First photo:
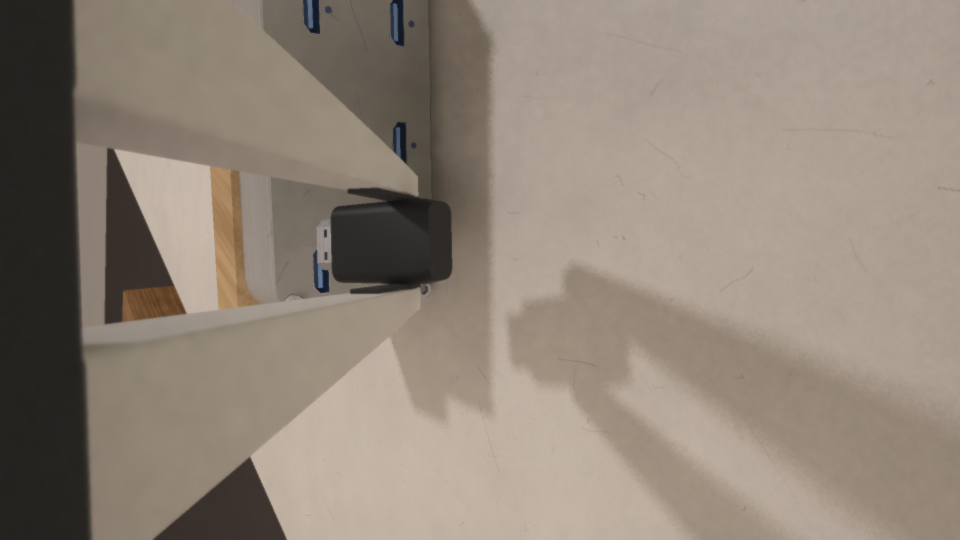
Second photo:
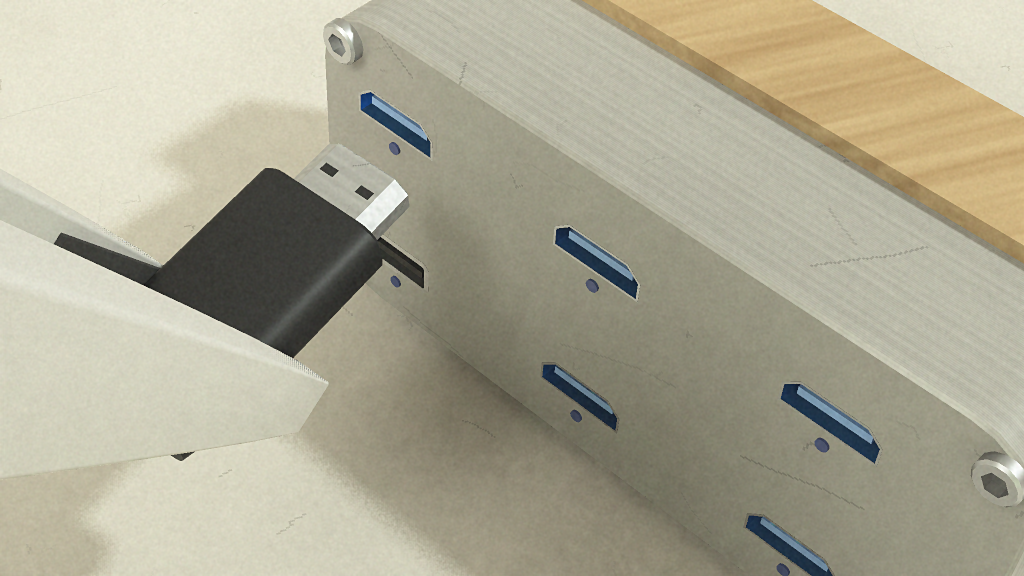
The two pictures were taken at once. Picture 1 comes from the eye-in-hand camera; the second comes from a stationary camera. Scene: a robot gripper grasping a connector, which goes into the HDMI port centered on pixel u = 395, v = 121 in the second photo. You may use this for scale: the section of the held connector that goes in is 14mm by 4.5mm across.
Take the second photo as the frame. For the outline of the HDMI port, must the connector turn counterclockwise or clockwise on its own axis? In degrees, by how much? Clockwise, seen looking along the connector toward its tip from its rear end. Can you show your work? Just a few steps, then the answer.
Across its tip, its midline runs from (330, 145) to (409, 195)
Matched to the HDMI port, that would run from (330, 147) to (409, 193)
So it's rolled about 4° clockwise
Answer: Counterclockwise, 4 degrees

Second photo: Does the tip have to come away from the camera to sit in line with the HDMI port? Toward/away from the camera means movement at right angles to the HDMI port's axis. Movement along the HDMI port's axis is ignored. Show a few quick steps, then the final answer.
The second photo: tip at (369, 170), HDMI port at (395, 121)
The first photo: tip at (323, 245), HDMI port at (321, 269)
Let g be the gap along the axis, d the offset away from the second photo's camera, and s the offset downward in the second photo
s ≈ 3.7 mm
In the second photo it looks 6.5 mm out along the axis: 0.85 g + 0.52 d = 6.5
In the first photo it looks -1.0 mm out along the axis: 0.43 g + 0.84 d + 0.32 s = -1.0
Solving: g = 13.4 mm, d = -9.5 mm
Answer: Yes

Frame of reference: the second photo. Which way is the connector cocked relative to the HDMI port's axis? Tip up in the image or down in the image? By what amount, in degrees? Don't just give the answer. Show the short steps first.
Tip at (369, 170)
20 mm back along its center line: (269, 270)
If it were straight, that would be at (256, 245)
The difference has a component of 28.2 px down in the image
At about 7.82 px/mm, that's 28.2 / 7.82 = 3.6 mm
Its rear end leans asin(3.6 / 20) = 10° that way, so its tip points up in the image
Answer: Up, 10 degrees

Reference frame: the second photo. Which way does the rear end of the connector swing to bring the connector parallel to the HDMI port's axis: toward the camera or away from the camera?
Toward

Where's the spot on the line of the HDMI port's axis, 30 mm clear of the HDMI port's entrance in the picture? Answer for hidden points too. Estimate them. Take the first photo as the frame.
(369, 281)

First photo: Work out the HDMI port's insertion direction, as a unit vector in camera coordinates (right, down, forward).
[-0.62, -0.10, 0.78]

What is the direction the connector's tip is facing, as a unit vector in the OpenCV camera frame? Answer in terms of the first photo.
[-0.76, 0.00, 0.66]

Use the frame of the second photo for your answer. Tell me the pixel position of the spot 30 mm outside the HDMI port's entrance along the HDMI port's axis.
(234, 225)

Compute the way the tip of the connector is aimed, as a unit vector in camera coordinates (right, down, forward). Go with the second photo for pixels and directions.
[0.61, -0.68, 0.40]

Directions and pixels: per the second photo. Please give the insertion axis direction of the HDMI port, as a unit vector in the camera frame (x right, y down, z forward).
[0.68, -0.52, 0.52]

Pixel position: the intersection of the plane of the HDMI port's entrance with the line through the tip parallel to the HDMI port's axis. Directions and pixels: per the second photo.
(439, 123)

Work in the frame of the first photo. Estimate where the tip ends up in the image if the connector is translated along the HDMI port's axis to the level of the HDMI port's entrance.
(303, 241)

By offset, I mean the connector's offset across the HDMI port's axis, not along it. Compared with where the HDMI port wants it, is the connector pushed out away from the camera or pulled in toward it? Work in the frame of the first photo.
Pulled in

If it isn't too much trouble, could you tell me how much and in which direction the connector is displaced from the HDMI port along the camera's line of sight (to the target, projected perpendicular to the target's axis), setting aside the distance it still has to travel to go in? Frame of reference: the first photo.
7.3 mm toward the camera
